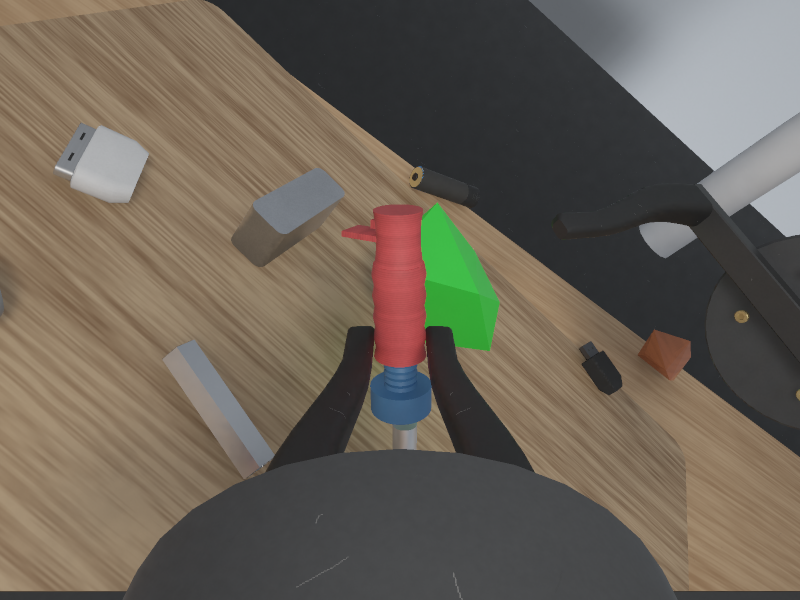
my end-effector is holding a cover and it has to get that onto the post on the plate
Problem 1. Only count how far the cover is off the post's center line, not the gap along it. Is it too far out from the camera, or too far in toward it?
Too far in toward the camera, 1 mm.

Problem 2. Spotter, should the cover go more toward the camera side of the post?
No

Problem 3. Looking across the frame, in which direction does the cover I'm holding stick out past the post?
To the left.

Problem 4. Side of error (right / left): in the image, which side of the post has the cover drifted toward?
Left
